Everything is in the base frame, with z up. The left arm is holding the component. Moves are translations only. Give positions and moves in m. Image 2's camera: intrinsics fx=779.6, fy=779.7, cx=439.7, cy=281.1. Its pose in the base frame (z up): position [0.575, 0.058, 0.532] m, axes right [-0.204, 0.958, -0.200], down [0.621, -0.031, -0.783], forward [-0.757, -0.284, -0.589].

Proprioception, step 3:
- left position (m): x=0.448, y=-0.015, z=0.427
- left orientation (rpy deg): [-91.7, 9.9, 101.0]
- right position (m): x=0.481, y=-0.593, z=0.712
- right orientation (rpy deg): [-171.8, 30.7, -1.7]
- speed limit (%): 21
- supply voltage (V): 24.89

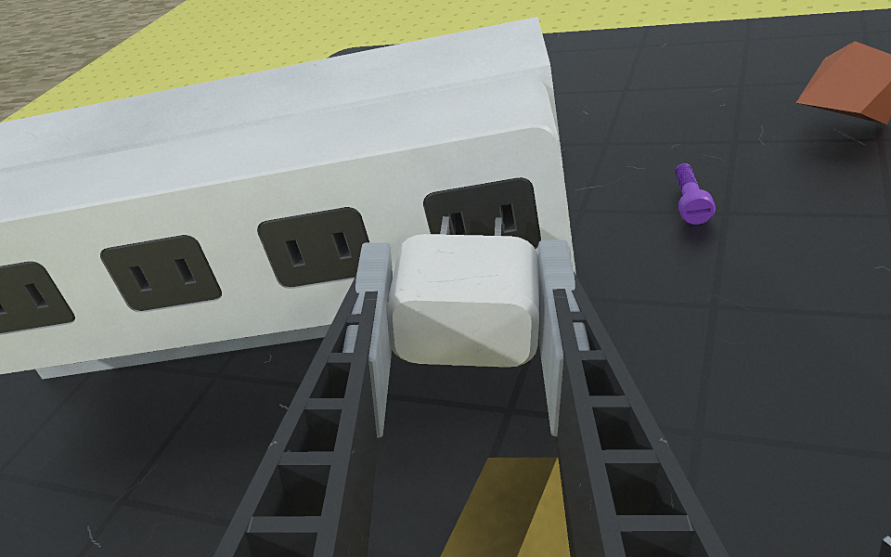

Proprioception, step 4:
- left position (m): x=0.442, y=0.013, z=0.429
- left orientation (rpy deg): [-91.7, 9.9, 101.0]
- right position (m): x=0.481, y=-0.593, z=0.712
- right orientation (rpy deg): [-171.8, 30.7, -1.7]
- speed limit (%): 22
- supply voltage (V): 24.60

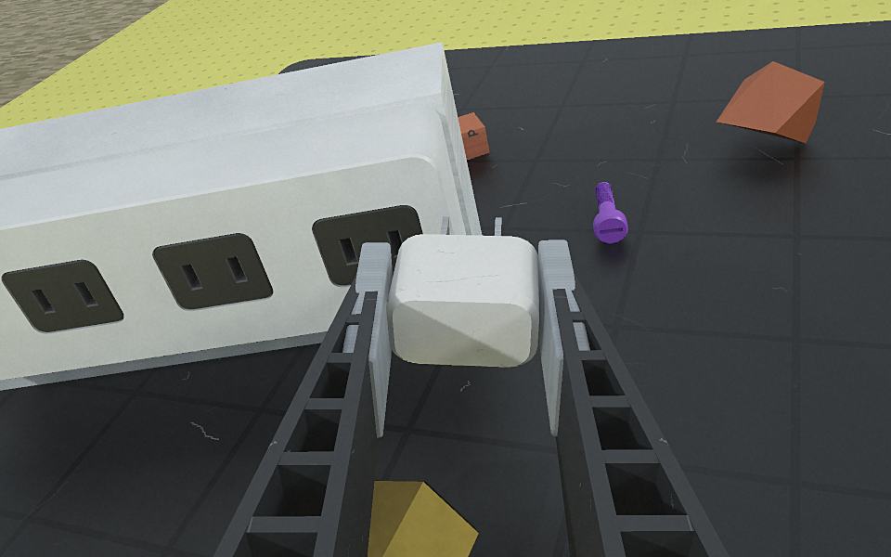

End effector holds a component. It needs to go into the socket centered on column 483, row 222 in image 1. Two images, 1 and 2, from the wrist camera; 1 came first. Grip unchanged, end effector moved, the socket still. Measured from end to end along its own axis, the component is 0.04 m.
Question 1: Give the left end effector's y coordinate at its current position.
0.013 m
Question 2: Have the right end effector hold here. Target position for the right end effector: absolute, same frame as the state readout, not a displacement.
x=0.481, y=-0.593, z=0.712
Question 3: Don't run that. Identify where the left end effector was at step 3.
x=0.448, y=-0.015, z=0.427
